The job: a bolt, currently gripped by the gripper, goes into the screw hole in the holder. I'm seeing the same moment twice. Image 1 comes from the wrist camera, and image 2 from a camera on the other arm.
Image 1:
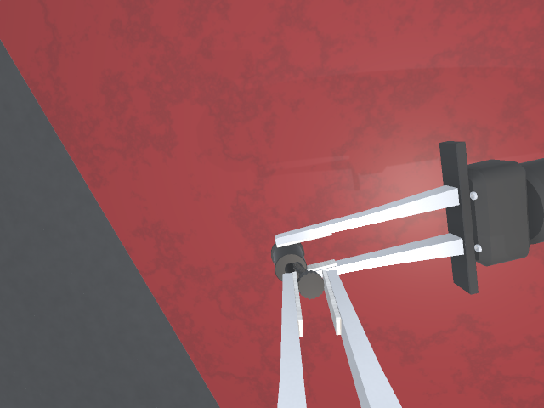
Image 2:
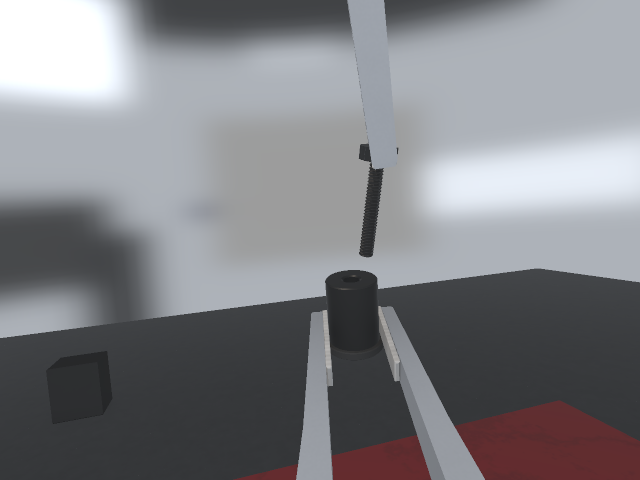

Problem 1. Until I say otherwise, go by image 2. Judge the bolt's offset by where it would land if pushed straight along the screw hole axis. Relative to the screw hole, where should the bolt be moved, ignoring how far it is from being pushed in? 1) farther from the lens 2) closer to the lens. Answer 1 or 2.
1

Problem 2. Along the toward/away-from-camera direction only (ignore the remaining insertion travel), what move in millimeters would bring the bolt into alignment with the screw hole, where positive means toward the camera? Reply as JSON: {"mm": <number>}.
{"mm": -3.2}

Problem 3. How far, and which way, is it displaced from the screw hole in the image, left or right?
5.6 mm right

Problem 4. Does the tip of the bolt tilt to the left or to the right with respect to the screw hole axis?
Left

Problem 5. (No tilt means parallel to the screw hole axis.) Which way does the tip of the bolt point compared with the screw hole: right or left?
Left

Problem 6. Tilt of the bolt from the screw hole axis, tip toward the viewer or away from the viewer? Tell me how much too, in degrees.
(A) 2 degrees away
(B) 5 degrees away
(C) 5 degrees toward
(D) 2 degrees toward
B

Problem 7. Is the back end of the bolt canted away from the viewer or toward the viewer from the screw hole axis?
Toward
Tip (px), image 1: (297, 266)
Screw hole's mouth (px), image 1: (291, 269)
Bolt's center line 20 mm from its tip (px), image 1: (304, 275)
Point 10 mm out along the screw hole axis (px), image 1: (292, 276)
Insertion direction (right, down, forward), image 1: [-0.03, -0.20, 0.98]
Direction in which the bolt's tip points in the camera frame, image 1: [-0.09, -0.05, 0.99]
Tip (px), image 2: (365, 254)
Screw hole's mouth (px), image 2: (351, 278)
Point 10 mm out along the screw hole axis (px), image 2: (349, 252)
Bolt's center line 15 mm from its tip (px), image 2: (371, 213)
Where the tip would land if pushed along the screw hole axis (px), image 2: (367, 281)
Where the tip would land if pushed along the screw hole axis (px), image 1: (295, 259)

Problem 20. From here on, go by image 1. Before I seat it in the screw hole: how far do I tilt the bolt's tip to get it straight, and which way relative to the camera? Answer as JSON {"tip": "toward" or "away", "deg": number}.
{"tip": "toward", "deg": 8}
